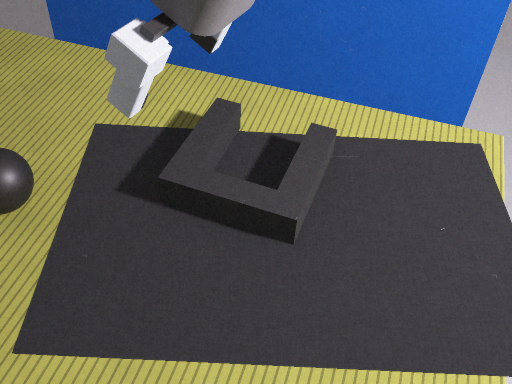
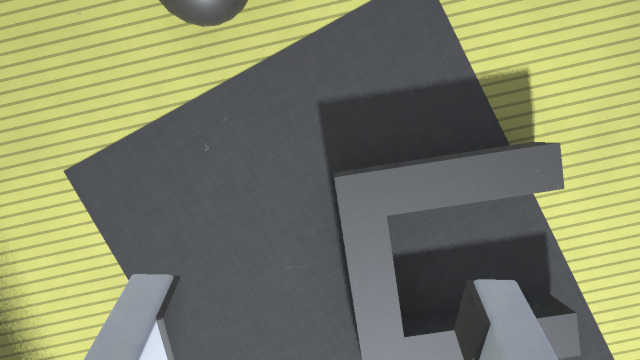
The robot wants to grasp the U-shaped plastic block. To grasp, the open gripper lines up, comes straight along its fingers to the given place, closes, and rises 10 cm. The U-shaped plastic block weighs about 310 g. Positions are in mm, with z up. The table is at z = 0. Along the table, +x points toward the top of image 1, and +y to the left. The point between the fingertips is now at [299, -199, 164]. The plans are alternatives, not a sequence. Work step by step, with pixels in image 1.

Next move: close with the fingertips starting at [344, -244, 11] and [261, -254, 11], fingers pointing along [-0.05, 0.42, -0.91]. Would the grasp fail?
Open fingertips: [228, 177] and [235, 242]
Their height above the table: 11 mm
Way in: clear.
The fingers overlap it by 30 mm from their tips.
Width at the pads: 44 mm
Once gripped, the pads press on it head-on.
Weight: about 310 g
Center of mass: [247, 172]
The pads can hold that.
Answer: No.

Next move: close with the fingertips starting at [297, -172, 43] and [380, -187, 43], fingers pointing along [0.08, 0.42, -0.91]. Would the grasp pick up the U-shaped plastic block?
Open fingertips: [145, 185] and [172, 128]
Their height above the table: 43 mm
Way in: clear.
Between the pads: nothing. They close 5 mm short of it.
Answer: No

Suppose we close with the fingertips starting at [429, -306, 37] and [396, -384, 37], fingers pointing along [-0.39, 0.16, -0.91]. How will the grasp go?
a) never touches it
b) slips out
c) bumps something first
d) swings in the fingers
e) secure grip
Open fingertips: [288, 107] and [363, 129]
Their height above the table: 37 mm
Way in: clear.
Between the pads: nothing. They close 6 mm short of it.
Answer: a

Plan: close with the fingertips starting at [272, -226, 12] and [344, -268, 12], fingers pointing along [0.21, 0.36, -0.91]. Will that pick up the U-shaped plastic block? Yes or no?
Open fingertips: [204, 231] and [251, 177]
Their height above the table: 12 mm
Way in: clear.
The fingers overlap it by 30 mm from their tips.
Width at the pads: 32 mm
Once gripped, the pads press on it head-on.
Weight: about 310 g
Center of mass: [247, 172]
The pads can hold that.
Answer: Yes

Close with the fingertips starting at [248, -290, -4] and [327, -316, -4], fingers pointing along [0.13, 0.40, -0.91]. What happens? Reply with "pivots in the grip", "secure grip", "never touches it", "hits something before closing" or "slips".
Open fingertips: [274, 265] and [298, 202]
Their height above the table: -4 mm
Way in: a finger hits the U-shaped plastic block at [320, 168].
Answer: hits something before closing

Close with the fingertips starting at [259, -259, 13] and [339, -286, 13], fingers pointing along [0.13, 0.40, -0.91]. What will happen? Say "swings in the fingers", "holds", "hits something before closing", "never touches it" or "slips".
Open fingertips: [241, 242] and [269, 181]
Their height above the table: 13 mm
Way in: a finger hits the U-shaped plastic block at [295, 162].
Answer: hits something before closing

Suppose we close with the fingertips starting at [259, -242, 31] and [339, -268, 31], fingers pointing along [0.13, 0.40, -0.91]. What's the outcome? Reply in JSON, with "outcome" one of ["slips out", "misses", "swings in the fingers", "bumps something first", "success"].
Open fingertips: [221, 228] and [252, 167]
Their height above the table: 31 mm
Way in: clear.
The fingers overlap it by 8 mm from their tips.
Width at the pads: 29 mm
Once gripped, the pads press on it head-on.
Weight: about 310 g
Center of mass: [247, 172]
The pads can hold that.
Answer: {"outcome": "success"}

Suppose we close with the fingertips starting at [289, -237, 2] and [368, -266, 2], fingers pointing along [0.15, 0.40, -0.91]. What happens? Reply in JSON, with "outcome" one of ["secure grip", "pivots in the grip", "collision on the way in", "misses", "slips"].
Open fingertips: [218, 224] and [249, 168]
Their height above the table: 2 mm
Way in: a finger hits the table at [263, 165].
Answer: {"outcome": "collision on the way in"}
